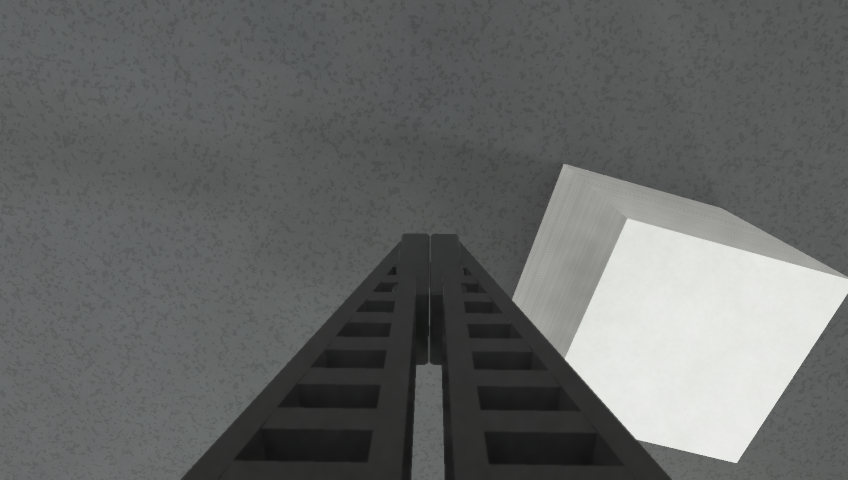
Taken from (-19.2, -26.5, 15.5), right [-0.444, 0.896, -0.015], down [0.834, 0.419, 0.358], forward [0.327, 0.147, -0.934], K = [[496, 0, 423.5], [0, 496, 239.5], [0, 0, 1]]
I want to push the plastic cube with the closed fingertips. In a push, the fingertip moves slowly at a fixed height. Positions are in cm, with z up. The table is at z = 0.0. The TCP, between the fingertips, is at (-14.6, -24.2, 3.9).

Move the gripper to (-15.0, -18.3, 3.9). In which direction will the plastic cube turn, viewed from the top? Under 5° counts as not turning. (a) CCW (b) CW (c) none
a

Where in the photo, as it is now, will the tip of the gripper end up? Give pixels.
(631, 343)

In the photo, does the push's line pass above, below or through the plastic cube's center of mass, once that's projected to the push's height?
Below it

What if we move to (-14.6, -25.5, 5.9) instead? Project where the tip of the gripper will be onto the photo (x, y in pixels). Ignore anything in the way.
(377, 276)
